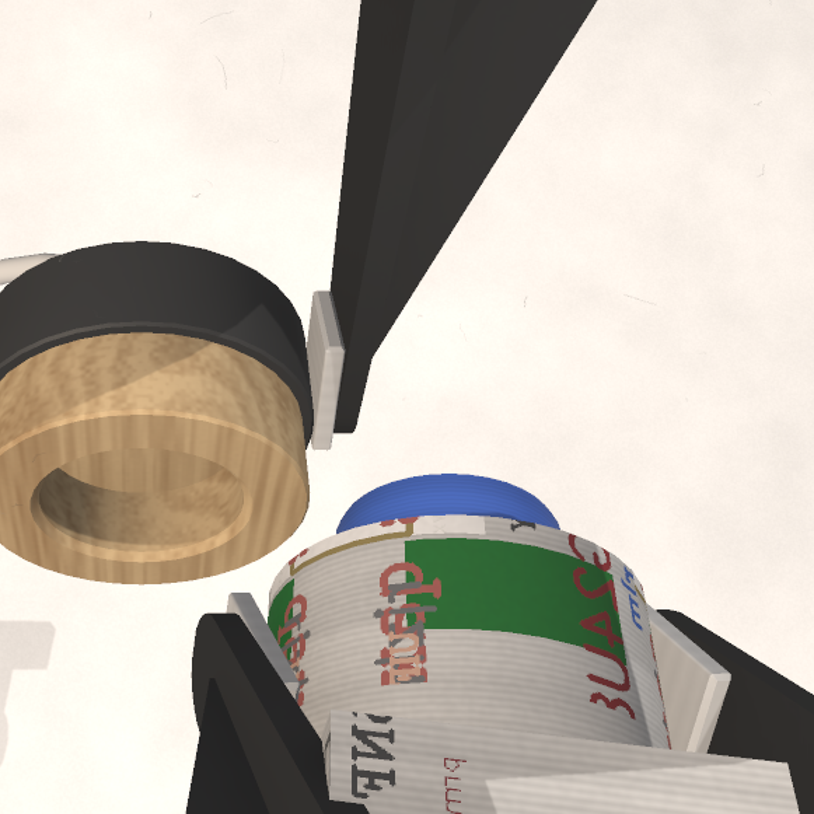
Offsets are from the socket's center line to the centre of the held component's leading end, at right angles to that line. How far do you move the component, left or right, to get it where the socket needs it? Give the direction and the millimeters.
34.7 mm left

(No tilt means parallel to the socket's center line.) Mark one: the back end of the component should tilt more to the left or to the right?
right

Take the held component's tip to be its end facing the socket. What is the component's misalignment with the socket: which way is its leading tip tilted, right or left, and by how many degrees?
Right, 7 degrees

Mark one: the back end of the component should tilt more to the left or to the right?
right

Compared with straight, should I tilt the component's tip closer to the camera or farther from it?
Closer to the camera.

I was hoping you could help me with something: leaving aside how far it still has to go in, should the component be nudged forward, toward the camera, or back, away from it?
back
